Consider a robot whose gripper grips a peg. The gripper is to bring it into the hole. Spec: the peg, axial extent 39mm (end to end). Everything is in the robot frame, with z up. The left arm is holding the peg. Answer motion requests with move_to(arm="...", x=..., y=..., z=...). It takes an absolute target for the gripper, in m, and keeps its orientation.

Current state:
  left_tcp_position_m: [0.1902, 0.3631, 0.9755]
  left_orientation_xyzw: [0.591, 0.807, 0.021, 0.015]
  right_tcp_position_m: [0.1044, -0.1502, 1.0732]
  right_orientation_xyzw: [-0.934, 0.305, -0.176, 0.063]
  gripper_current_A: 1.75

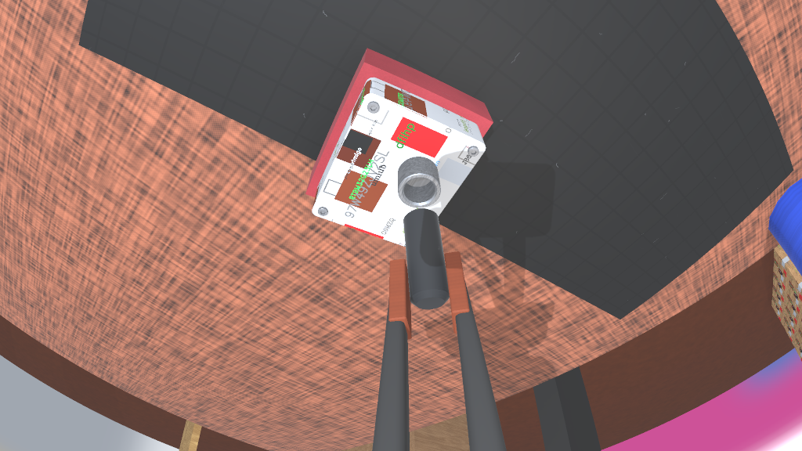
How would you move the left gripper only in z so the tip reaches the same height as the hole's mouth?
move_to(arm="left", x=0.1902, y=0.3631, z=0.9531)
